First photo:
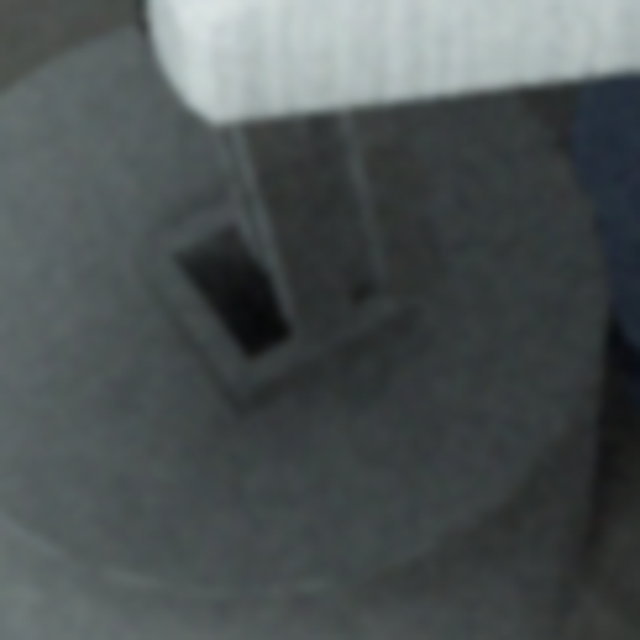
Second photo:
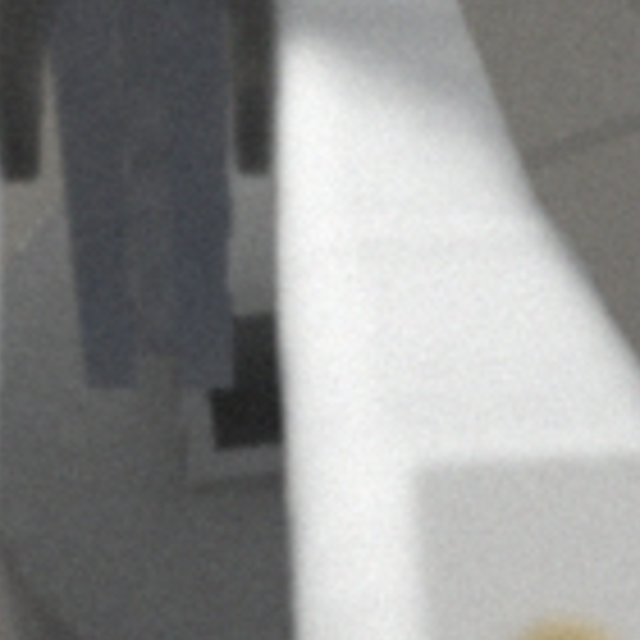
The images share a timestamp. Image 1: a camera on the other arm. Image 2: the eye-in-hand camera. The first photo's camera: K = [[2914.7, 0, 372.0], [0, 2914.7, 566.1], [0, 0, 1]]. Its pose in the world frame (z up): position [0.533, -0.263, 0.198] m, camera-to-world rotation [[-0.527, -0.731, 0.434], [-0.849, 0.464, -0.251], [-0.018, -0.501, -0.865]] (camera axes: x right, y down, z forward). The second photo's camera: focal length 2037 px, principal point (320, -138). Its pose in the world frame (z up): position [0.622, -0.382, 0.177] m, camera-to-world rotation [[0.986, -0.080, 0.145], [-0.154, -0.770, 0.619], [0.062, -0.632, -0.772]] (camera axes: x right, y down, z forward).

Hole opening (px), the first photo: (275, 273)
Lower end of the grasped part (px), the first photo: (343, 257)
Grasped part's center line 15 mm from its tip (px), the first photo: (311, 127)
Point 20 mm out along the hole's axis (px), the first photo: (260, 85)
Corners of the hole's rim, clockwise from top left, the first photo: (170, 254), (301, 188), (381, 292), (248, 361)
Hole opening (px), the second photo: (276, 376)
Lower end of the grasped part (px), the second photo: (162, 325)
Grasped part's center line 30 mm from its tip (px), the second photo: (144, 38)
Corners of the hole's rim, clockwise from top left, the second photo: (198, 320), (335, 304), (357, 434), (215, 452)
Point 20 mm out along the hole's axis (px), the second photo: (290, 246)
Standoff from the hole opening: 11.5 mm
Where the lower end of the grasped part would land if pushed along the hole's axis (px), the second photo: (161, 396)
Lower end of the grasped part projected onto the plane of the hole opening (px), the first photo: (347, 358)

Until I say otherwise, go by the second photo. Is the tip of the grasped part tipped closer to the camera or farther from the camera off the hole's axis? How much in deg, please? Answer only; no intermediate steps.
Closer, 7°

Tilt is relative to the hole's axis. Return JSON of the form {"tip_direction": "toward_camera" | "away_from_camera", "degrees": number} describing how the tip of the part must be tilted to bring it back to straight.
{"tip_direction": "away_from_camera", "degrees": 7}

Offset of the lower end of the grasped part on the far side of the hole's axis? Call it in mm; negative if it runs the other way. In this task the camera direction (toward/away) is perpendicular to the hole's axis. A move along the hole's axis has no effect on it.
-2.0

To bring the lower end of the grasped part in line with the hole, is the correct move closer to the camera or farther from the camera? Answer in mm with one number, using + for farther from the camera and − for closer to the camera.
2.0

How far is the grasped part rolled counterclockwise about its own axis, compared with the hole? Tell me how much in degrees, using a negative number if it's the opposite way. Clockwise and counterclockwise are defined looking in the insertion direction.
-8

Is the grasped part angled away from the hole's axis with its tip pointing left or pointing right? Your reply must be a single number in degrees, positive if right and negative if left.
3

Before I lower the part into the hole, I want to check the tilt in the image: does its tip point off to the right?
Yes
